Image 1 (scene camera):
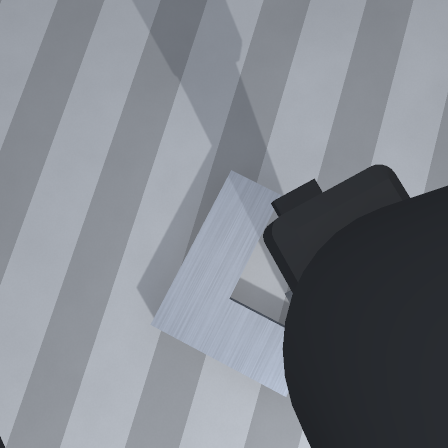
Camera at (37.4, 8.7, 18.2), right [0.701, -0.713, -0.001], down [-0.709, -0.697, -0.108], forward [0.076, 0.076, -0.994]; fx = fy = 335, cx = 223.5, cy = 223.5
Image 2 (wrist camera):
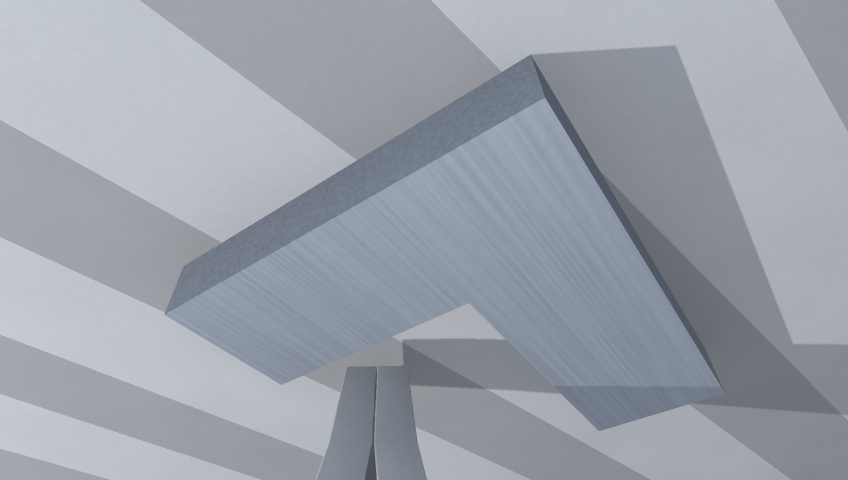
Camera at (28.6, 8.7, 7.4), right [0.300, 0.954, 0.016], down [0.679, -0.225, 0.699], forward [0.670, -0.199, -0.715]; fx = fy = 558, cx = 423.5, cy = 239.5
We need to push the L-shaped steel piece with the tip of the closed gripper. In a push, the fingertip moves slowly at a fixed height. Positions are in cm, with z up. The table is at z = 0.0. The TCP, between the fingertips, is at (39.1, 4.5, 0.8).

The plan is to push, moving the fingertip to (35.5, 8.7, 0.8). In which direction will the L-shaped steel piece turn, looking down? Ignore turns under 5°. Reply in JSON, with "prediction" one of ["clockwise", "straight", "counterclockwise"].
{"prediction": "straight"}

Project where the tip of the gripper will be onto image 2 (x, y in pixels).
(539, 240)

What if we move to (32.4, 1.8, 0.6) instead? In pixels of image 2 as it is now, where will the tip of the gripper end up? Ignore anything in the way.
(71, 198)

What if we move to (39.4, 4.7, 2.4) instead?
(392, 466)
